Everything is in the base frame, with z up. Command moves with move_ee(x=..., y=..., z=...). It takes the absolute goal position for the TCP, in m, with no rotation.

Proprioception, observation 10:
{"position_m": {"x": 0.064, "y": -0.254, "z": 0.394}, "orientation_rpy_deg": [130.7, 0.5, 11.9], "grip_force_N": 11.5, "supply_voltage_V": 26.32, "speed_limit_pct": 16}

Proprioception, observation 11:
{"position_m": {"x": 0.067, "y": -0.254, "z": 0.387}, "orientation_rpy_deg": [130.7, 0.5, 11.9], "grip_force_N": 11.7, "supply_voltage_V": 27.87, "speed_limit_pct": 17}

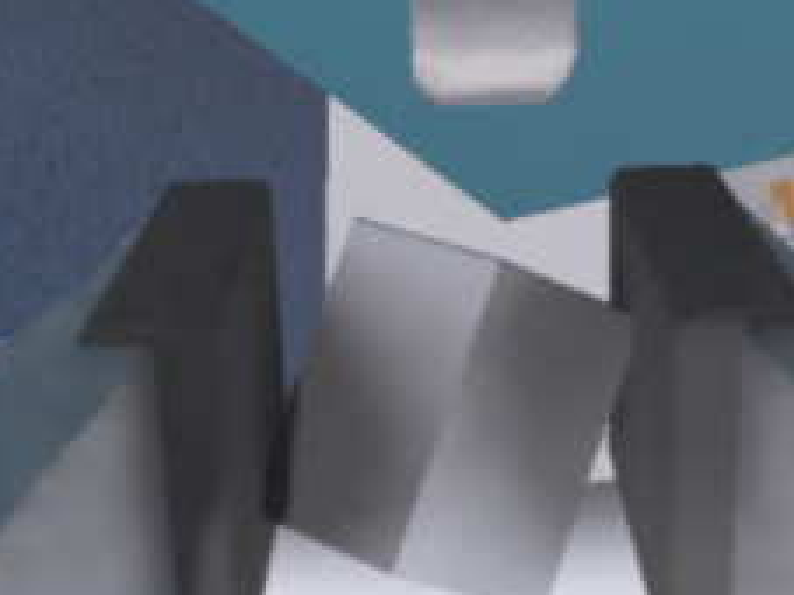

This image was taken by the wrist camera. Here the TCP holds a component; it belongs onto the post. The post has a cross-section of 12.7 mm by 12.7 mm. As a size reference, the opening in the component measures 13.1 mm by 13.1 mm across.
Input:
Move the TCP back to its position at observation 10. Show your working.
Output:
Now at {"x": 0.067, "y": -0.254, "z": 0.387}
Move by {"x": -0.003, "y": 0.000, "z": 0.007}
x: 0.067 - 0.003 = 0.064
y: -0.254 + 0.000 = -0.254
z: 0.387 + 0.007 = 0.394
Final answer: move_ee(x=0.064, y=-0.254, z=0.394)
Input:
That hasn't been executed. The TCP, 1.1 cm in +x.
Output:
move_ee(x=0.078, y=-0.254, z=0.387)
